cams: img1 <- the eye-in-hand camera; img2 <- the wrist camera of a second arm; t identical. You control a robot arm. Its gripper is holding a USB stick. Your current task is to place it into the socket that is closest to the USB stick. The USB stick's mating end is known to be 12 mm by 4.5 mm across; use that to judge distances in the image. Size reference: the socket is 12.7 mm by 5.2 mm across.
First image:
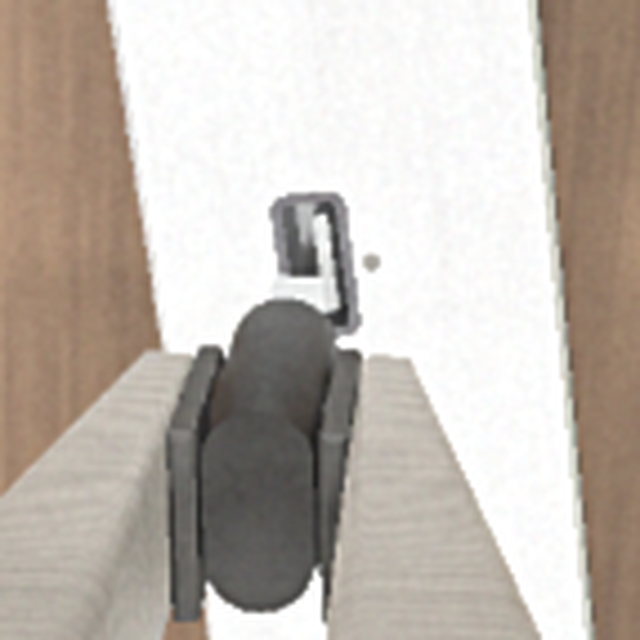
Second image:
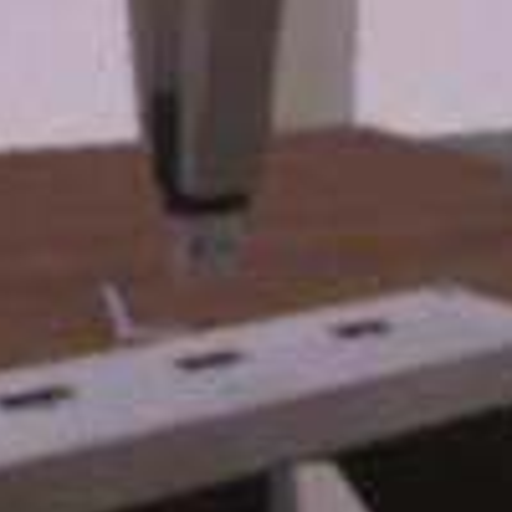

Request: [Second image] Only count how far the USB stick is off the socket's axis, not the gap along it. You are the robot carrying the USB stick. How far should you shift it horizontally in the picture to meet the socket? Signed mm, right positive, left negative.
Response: +1 mm
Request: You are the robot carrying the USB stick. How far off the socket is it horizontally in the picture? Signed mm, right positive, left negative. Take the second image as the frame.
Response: -1 mm
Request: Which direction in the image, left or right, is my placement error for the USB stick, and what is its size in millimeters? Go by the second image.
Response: Left, 1 mm
